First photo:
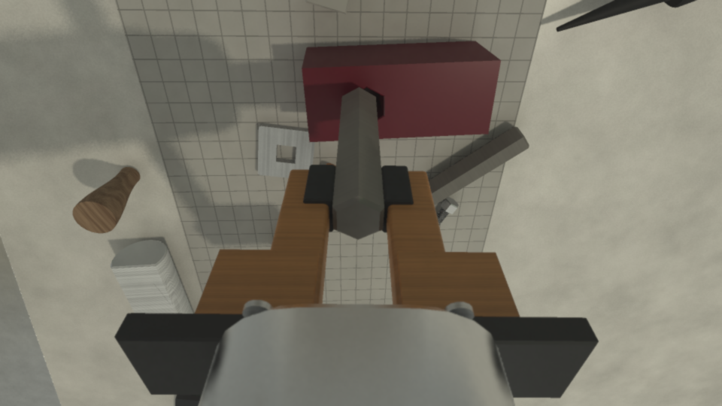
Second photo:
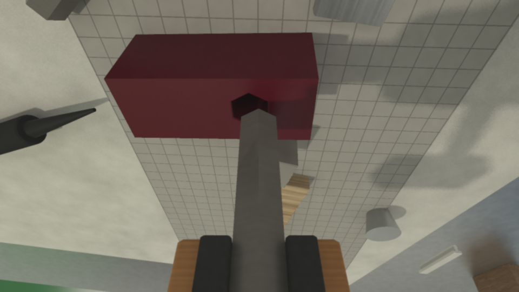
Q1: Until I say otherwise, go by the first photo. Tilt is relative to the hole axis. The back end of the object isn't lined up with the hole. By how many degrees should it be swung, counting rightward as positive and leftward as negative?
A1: +4°
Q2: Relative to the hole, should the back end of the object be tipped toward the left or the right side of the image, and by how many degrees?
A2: Toward the right side, 4 degrees
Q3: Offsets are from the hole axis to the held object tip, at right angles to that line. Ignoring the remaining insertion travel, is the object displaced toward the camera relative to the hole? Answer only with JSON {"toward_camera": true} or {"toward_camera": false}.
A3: {"toward_camera": true}
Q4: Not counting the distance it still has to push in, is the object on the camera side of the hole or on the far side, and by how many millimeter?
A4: On the camera side, 3.6 mm.
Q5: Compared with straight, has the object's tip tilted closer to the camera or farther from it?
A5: Closer to the camera.
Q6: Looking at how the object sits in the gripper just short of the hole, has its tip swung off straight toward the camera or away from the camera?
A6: Its tip has swung 3° toward the camera.
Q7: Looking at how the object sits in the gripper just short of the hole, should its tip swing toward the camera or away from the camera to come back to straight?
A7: Its tip should swing 3° away from the camera.
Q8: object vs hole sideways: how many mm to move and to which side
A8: 3.4 mm, right
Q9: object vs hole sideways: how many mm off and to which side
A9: 3.4 mm, left
